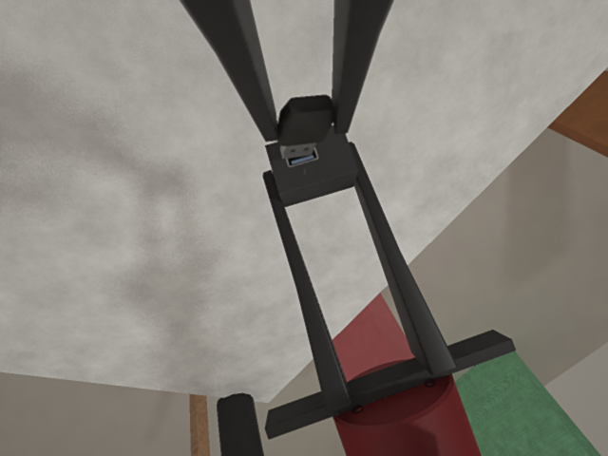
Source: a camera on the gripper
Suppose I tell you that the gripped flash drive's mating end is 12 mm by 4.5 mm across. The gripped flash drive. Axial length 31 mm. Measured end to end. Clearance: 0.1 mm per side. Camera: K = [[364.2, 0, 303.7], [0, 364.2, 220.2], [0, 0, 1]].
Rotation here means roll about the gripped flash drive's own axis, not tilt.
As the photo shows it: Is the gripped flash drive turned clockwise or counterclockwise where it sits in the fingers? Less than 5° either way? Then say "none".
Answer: counterclockwise
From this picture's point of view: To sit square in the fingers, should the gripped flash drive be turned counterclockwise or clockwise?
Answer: clockwise
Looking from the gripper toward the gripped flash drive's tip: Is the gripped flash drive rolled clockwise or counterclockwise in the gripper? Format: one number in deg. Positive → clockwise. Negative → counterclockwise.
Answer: -9
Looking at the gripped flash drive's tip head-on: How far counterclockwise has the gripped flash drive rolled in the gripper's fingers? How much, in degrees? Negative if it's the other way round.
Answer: -9
